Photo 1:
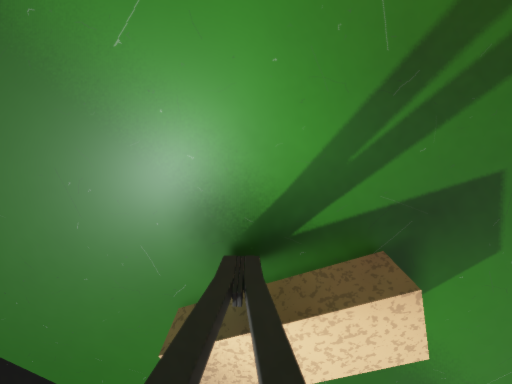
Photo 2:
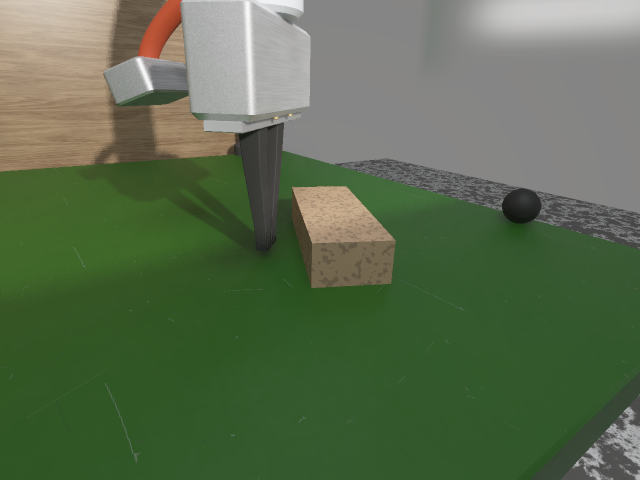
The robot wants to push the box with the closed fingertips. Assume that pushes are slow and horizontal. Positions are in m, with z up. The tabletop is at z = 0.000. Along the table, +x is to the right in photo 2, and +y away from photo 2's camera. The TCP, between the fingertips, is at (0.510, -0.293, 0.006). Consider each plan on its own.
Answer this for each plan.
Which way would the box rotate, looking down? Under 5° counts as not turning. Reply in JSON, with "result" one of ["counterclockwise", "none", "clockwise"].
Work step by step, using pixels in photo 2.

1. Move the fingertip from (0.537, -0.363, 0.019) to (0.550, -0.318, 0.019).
Center of mass: (332, 226)
Path: (296, 271) to (318, 243)
Looking along the push, its line passes 0.001 m right of the center of mass.
The fingertip meets that side 64° from head-on, so it slides along it, and the force ends up right of the center of mass.
That turns it counterclockwise.
Answer: {"result": "counterclockwise"}

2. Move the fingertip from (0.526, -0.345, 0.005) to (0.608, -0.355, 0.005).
Center of mass: (332, 226)
Path: (281, 277) to (408, 286)
Looking along the push, its line passes 0.077 m right of the center of mass.
Pushing on the right turns it counterclockwise.
Answer: {"result": "counterclockwise"}

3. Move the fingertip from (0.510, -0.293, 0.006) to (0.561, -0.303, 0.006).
Center of mass: (332, 226)
Path: (266, 245) to (331, 251)
Looking along the push, its line passes 0.031 m right of the center of mass.
Pushing on the right turns it counterclockwise.
Answer: {"result": "counterclockwise"}
